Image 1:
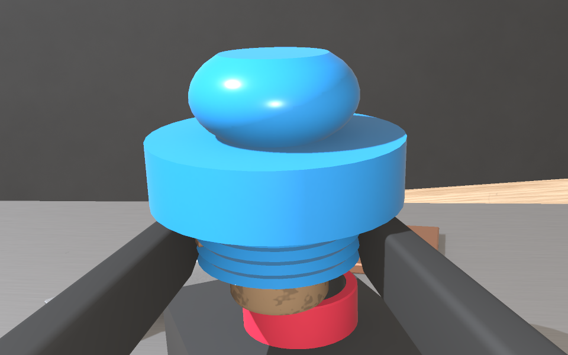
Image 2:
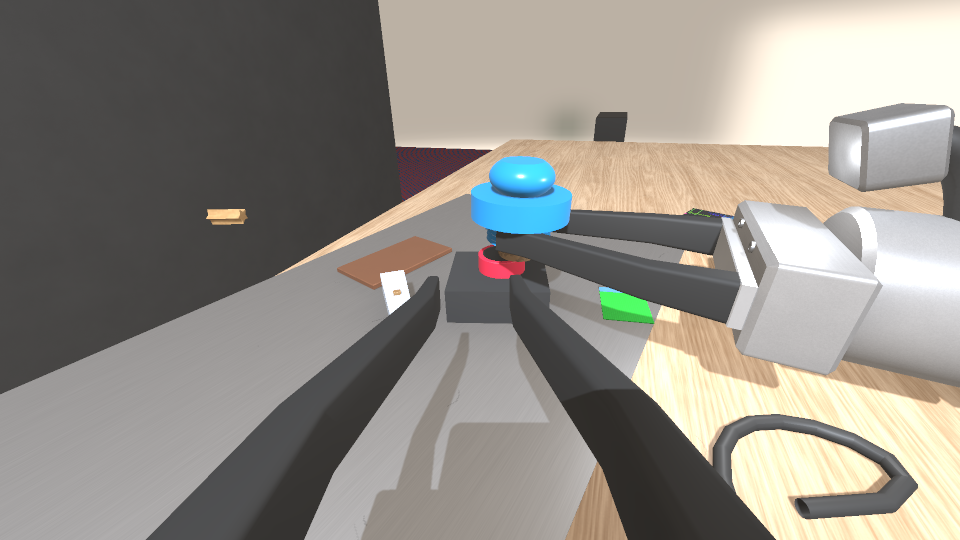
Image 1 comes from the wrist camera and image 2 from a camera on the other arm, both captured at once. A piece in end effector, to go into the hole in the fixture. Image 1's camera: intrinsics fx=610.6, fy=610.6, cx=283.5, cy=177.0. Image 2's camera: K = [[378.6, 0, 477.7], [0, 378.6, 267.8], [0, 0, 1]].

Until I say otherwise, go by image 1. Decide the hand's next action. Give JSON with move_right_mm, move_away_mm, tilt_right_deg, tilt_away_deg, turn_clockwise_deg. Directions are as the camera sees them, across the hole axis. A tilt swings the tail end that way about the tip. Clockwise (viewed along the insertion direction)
{"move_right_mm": 5.0, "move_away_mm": 12.2, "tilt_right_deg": -1, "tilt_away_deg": 2, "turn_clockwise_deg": 0}
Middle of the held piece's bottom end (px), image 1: x=279, y=291
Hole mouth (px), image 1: x=299, y=281
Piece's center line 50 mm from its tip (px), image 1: x=274, y=86
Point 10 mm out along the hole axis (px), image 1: x=297, y=246
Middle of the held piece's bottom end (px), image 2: x=517, y=254
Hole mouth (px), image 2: x=501, y=252
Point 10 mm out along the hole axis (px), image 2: x=501, y=238
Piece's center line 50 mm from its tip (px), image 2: x=522, y=173
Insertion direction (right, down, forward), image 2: [0.03, 0.89, 0.45]
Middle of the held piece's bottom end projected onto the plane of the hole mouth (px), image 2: x=517, y=258
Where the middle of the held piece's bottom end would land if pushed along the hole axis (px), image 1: x=280, y=304
